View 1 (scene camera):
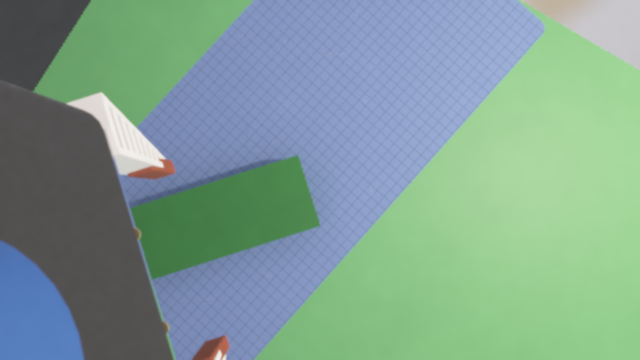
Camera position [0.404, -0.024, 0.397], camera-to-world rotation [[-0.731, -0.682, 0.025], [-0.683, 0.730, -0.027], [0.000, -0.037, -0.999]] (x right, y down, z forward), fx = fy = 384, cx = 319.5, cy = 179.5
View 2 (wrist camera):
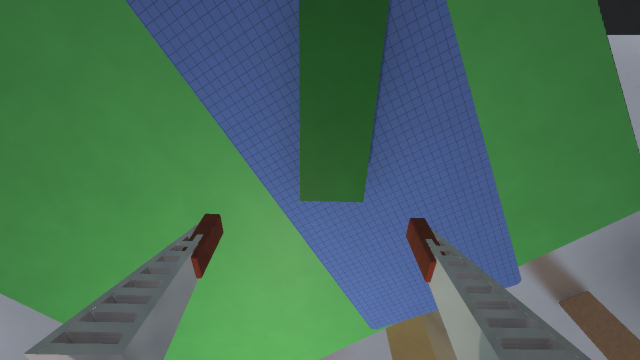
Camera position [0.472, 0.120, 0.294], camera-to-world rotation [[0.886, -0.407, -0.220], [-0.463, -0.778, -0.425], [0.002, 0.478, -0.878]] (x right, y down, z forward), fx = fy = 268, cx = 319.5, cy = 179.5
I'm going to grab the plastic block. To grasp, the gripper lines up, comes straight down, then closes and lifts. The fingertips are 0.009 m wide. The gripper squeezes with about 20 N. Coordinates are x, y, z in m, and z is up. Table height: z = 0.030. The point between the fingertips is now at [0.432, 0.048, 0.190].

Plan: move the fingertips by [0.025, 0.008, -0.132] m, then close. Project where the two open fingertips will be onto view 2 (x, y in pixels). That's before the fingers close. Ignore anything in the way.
[287, 113] and [388, 115]

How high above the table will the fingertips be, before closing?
0.028 m

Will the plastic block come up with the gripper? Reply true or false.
true
